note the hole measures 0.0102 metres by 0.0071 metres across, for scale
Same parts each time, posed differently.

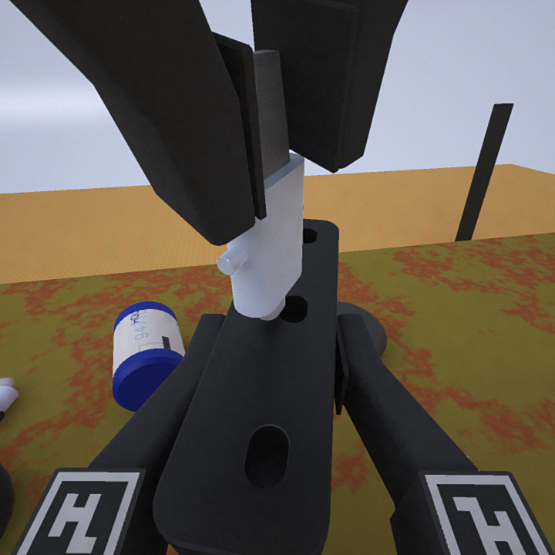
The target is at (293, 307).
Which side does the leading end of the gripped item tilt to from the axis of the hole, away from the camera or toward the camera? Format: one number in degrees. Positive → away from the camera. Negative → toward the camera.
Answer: 0

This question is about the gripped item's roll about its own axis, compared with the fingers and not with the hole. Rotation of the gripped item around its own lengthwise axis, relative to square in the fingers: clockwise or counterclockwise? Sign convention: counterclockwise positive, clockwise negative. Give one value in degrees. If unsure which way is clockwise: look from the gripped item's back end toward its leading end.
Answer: 21

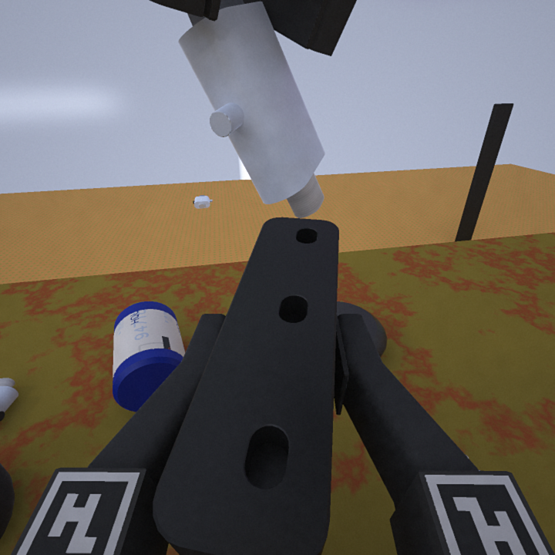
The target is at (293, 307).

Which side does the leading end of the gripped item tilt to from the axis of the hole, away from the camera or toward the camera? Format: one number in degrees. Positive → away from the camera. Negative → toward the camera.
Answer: -3

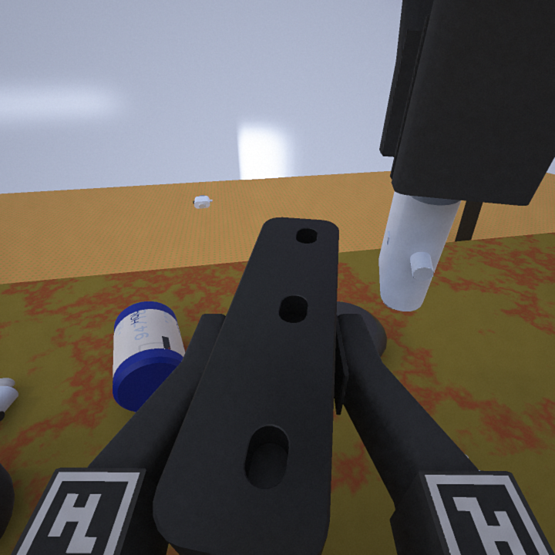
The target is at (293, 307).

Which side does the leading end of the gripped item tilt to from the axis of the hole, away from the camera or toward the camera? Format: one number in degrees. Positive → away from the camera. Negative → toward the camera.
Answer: 6

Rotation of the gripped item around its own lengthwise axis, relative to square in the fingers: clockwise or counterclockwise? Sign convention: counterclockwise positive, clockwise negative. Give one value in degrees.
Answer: 0

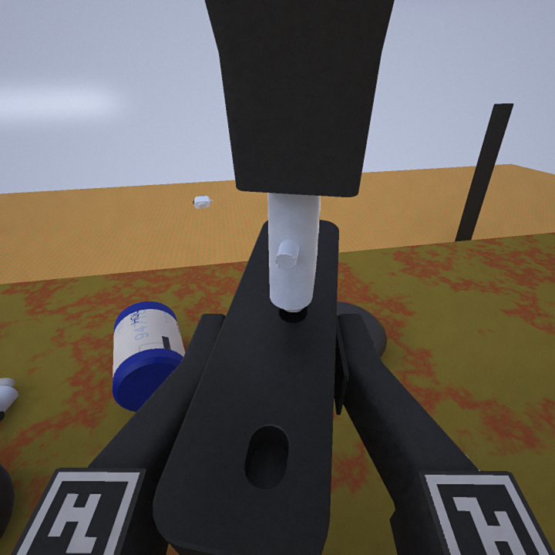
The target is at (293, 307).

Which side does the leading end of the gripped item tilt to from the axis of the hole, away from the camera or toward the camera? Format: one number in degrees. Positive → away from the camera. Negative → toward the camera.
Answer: 0

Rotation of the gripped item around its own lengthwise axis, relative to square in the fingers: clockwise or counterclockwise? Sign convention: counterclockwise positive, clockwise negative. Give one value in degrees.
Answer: 0
